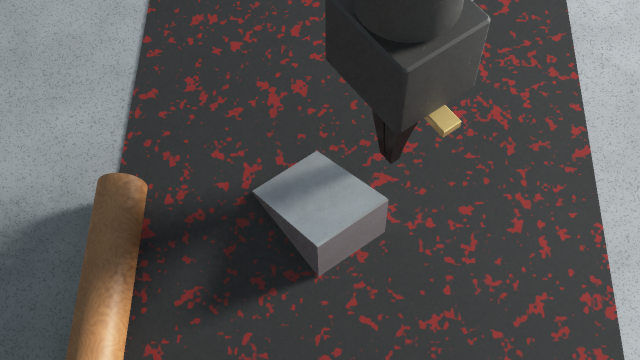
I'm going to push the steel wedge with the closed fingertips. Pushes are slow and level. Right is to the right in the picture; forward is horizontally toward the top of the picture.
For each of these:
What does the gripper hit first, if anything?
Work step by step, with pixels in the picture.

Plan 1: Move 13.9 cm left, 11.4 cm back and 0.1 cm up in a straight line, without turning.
Path of the gripper's tip: (389, 156) to (171, 314)
Height above the table: 1.6 cm to 1.7 cm
After 2.8 cm, a finger hits the steel wedge at (359, 180).
Answer: The steel wedge
